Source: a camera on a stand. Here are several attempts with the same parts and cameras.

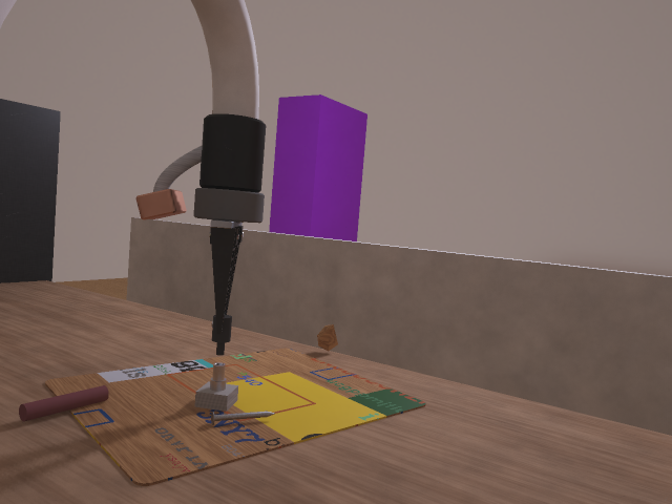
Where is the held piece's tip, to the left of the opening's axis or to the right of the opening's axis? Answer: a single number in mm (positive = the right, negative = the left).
0.0
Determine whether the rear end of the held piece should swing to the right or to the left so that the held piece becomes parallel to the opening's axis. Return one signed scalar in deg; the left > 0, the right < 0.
0

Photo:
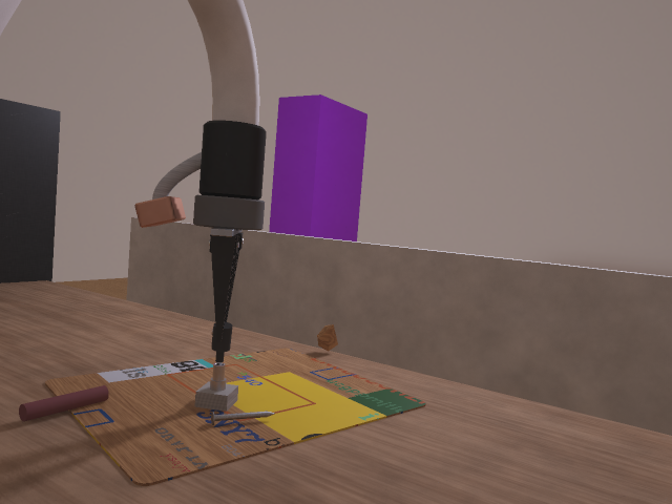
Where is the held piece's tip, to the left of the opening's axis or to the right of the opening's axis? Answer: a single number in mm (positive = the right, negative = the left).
-0.2
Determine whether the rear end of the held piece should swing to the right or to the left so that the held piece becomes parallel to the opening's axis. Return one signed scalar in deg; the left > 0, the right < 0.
2

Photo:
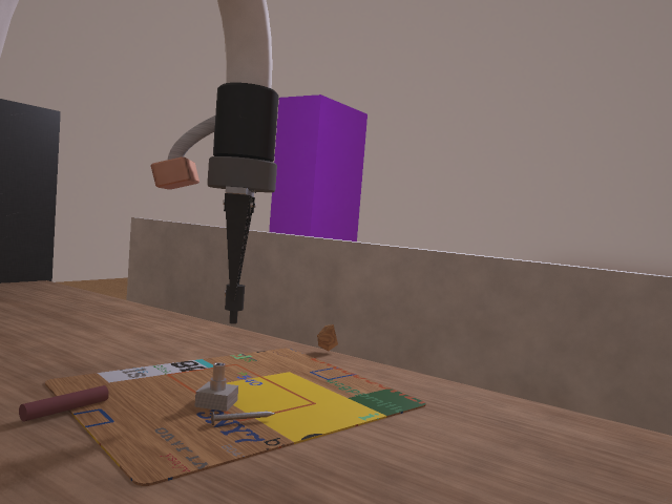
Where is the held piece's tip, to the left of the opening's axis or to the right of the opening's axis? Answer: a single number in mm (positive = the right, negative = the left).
10.9
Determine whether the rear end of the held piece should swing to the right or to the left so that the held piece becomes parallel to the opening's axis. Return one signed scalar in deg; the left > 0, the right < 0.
0

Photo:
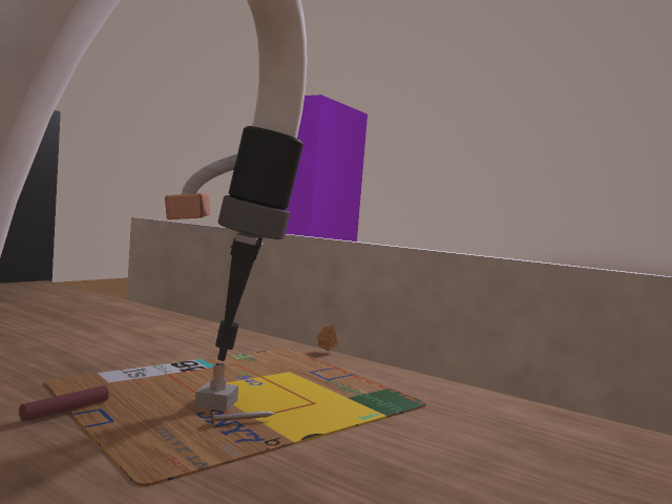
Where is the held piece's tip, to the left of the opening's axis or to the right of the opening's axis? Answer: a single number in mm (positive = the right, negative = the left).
1.4
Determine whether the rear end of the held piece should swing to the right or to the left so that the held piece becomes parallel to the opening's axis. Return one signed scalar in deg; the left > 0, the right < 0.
9

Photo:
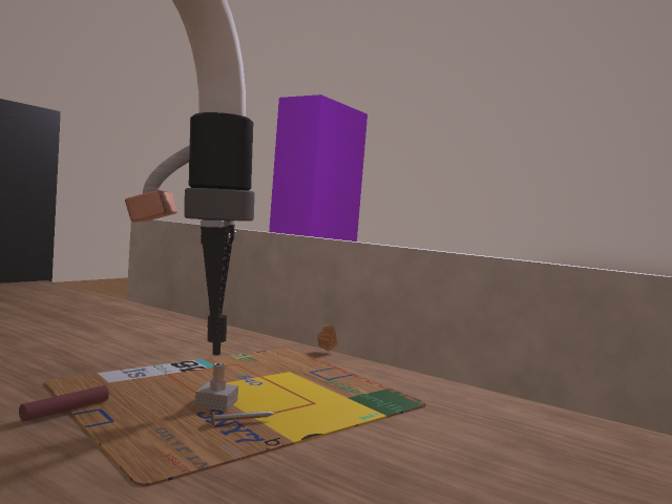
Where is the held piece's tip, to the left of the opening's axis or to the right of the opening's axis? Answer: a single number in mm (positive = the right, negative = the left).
-3.7
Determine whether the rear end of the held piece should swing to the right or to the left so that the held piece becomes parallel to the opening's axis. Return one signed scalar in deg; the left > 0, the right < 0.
-2

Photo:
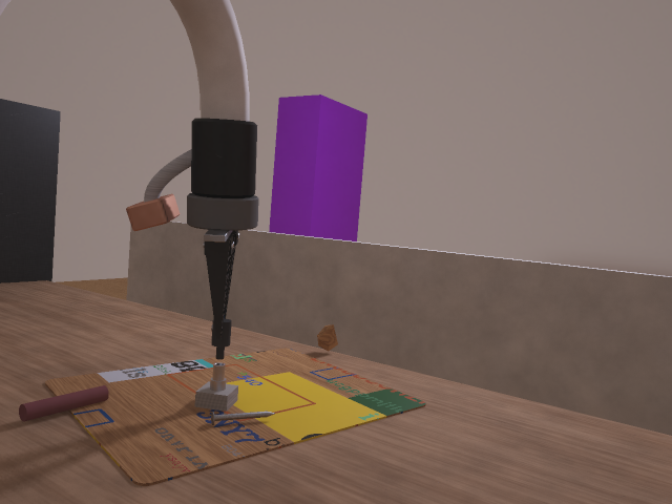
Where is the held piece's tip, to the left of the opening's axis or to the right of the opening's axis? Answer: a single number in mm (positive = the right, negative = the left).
0.0
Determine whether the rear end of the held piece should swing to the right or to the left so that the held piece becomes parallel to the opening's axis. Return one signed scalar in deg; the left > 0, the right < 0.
0

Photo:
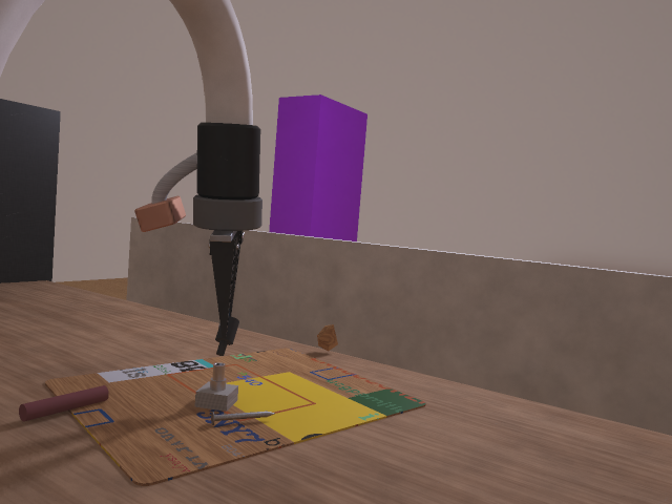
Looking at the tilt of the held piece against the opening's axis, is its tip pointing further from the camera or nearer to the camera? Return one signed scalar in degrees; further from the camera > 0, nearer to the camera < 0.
-32
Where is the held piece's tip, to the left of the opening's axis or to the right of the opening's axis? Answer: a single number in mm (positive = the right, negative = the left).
-0.2
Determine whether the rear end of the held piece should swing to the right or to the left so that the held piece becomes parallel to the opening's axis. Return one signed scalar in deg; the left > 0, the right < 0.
13
